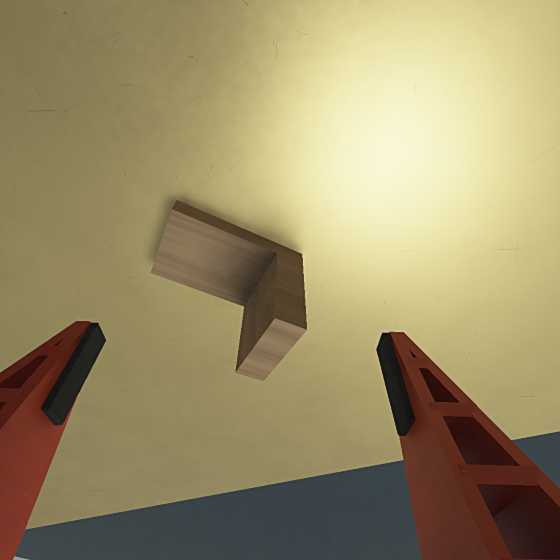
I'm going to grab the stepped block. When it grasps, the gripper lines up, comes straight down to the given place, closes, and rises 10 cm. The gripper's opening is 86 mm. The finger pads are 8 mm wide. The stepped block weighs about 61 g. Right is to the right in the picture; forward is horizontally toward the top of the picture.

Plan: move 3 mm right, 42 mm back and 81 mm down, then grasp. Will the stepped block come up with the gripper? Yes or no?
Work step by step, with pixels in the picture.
Open fingertips: (191, 271) and (340, 277)
Their height above the table: 31 mm
Way in: clear.
The fingers overlap it by 35 mm from their tips.
Width at the pads: 17 mm
Once gripped, the pads press on it about 20° from head-on.
Weight: about 61 g
Center of mass: (248, 289), 28 mm horizontally from the middle of where it's gripped
The pads can hold that.
Answer: Yes
